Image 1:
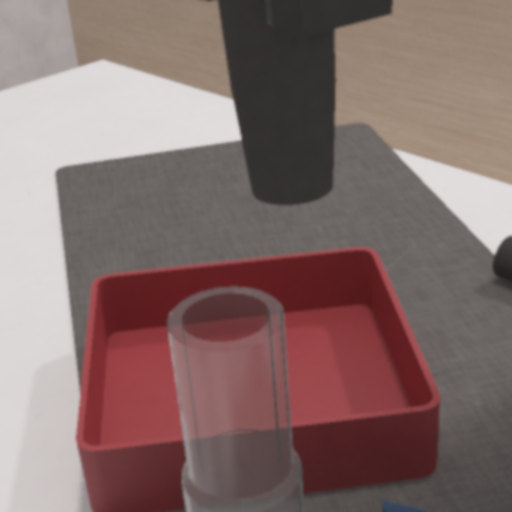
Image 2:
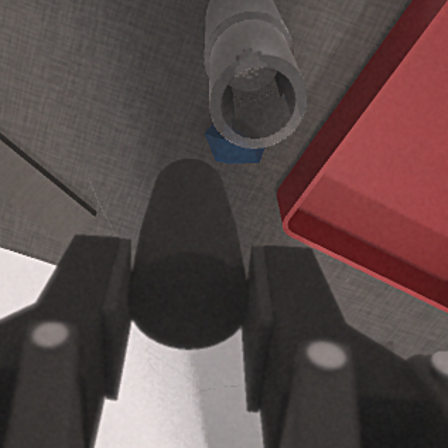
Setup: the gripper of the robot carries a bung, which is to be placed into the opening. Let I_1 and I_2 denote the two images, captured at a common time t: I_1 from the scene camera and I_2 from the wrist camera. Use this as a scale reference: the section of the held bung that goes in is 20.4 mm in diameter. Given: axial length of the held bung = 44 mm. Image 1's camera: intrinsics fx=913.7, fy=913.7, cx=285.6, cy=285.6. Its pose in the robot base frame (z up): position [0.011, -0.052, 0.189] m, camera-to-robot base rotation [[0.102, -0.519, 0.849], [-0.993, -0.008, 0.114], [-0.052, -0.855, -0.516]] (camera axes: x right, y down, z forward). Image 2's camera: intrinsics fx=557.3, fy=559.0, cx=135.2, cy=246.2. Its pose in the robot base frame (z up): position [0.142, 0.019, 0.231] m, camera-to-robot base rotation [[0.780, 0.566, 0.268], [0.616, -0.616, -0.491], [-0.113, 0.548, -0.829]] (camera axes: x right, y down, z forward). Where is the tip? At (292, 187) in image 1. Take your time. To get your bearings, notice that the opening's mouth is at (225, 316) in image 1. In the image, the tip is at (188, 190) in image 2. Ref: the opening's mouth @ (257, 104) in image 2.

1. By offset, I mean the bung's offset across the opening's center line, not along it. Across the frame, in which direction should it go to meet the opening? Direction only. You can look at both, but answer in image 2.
right

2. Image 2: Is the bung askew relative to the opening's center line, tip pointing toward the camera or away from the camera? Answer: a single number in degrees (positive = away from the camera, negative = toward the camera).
1

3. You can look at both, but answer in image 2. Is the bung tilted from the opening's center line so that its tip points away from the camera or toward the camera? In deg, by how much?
Away, 1°

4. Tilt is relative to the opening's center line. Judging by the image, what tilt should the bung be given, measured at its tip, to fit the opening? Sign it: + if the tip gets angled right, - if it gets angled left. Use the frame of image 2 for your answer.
2°

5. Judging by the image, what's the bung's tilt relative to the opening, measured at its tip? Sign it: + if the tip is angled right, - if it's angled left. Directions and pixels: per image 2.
-2°

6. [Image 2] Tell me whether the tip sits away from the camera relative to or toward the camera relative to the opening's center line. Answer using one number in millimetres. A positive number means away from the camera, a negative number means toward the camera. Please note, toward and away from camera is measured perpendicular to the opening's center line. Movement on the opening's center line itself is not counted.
6.7

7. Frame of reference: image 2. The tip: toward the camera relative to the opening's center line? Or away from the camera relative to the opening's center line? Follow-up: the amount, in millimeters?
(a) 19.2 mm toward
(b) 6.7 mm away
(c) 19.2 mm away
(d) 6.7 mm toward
b

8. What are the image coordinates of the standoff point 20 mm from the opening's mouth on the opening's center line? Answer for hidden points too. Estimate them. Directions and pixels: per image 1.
(218, 241)

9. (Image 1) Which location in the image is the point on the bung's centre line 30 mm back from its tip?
(279, 41)

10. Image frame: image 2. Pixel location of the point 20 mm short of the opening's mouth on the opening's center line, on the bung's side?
(263, 130)

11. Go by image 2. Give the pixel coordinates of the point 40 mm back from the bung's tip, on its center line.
(187, 289)

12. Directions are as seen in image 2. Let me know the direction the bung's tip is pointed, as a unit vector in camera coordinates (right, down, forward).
[0.08, -0.53, 0.84]

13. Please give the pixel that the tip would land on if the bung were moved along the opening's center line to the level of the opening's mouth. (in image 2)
(192, 132)

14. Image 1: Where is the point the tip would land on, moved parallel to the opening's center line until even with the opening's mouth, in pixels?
(300, 337)
